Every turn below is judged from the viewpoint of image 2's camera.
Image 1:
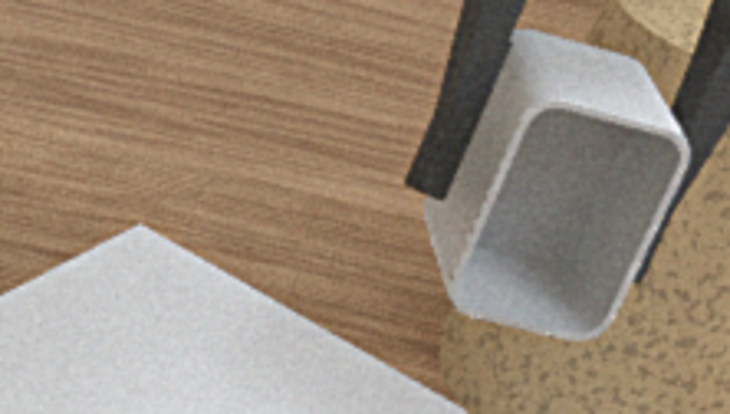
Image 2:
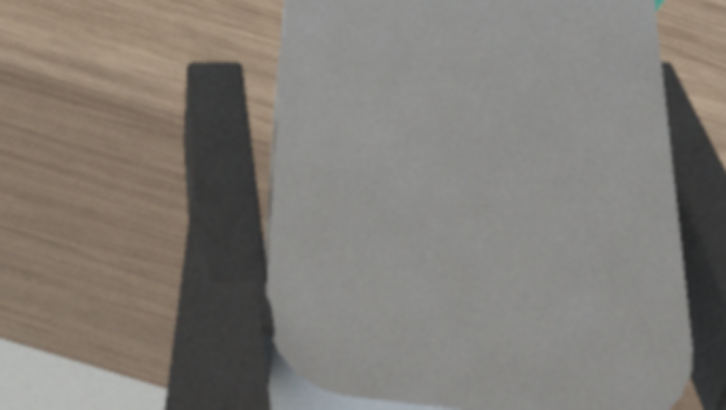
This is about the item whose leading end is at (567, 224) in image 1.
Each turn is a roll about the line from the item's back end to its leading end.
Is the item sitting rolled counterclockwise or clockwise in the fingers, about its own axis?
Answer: clockwise
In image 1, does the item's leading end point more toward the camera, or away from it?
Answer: toward
